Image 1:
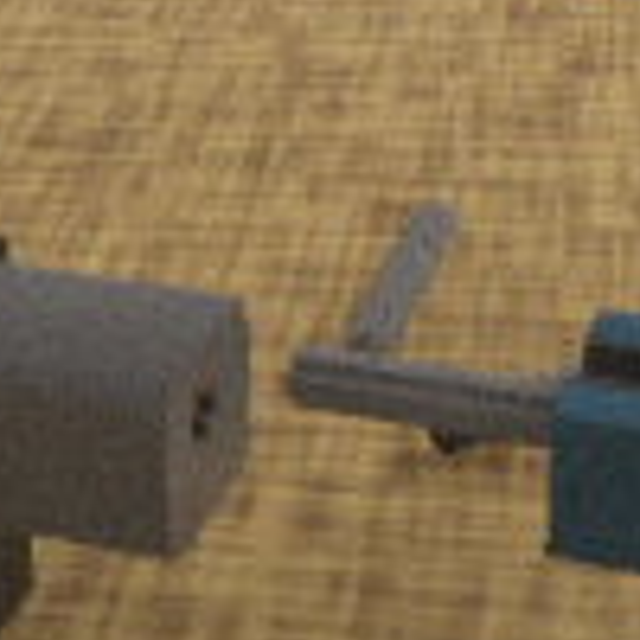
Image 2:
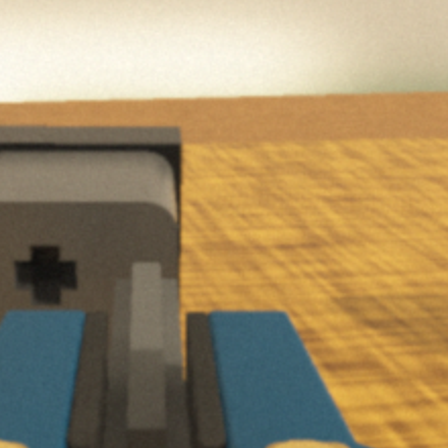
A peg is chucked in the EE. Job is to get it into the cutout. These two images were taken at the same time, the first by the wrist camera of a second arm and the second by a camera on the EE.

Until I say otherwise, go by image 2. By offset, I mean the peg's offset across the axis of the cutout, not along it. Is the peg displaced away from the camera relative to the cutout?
No
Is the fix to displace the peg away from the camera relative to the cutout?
Yes
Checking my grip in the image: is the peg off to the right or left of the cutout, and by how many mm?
Right, 14 mm
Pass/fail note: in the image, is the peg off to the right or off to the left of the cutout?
Off to the right
